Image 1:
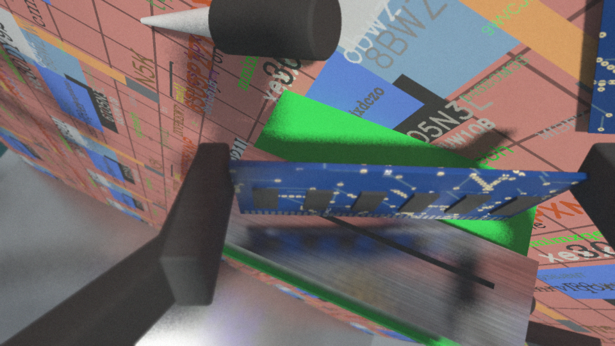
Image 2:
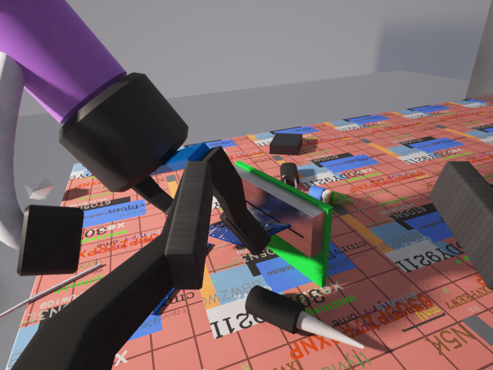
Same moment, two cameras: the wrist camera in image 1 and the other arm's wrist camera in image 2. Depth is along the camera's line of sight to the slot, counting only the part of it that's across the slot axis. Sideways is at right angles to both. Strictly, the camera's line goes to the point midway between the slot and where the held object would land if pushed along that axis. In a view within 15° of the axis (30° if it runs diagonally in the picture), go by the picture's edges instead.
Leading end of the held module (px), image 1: (375, 215)
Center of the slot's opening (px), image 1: (366, 233)
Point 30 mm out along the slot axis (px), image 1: (386, 201)
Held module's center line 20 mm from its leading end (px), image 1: (393, 195)
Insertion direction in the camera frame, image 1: [-0.04, 0.41, 0.91]
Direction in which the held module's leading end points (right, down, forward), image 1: [-0.08, 0.37, 0.92]
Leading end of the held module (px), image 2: (258, 220)
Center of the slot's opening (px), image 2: (264, 212)
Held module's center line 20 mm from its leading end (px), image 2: (237, 228)
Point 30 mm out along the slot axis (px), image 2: (233, 227)
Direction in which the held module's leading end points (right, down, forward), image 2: [0.83, -0.27, 0.48]
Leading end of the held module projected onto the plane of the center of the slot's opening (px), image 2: (264, 217)
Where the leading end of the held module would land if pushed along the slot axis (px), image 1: (372, 221)
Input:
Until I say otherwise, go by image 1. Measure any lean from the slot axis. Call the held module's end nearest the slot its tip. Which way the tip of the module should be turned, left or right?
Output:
It should be turned to the right.
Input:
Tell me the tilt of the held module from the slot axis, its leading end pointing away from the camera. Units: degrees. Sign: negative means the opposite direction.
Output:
+1
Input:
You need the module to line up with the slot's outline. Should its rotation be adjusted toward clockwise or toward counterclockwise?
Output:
It should be adjusted toward clockwise.
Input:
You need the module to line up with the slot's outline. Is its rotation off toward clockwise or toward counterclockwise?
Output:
It's off toward counterclockwise.
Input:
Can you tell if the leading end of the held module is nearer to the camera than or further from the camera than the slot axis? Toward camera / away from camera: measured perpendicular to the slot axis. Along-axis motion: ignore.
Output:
Further
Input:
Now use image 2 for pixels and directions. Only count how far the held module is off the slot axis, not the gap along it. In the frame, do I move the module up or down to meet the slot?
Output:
up
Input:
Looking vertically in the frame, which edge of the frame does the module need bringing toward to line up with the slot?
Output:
The top edge
